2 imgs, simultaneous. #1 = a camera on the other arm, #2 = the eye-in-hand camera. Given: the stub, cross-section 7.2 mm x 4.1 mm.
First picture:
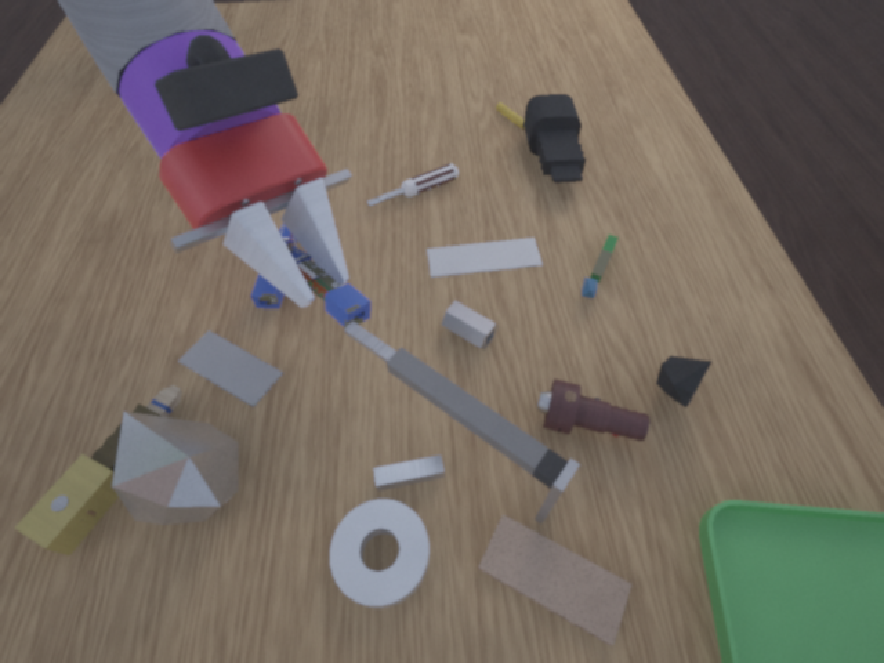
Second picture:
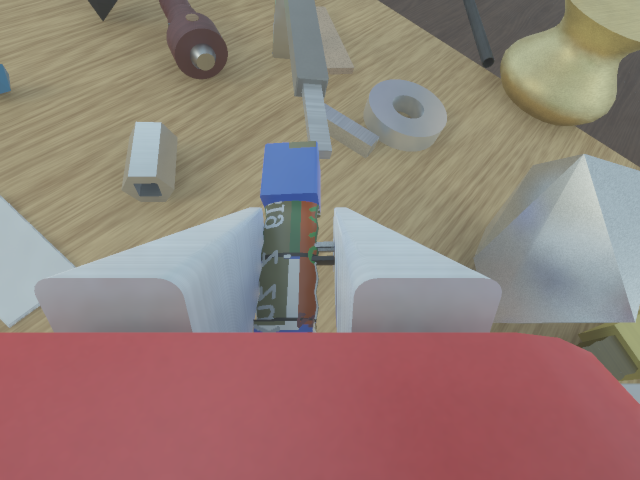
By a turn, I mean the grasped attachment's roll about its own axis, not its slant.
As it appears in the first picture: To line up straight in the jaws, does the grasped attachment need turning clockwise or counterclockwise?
counterclockwise

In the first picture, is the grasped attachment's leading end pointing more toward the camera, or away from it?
toward

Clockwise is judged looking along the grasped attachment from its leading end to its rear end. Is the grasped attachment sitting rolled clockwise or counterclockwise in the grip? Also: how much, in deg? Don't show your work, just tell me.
5 degrees clockwise

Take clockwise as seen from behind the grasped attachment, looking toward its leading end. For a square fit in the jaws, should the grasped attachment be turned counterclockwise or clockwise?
clockwise

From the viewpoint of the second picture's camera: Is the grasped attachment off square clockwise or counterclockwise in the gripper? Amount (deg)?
5 degrees counterclockwise
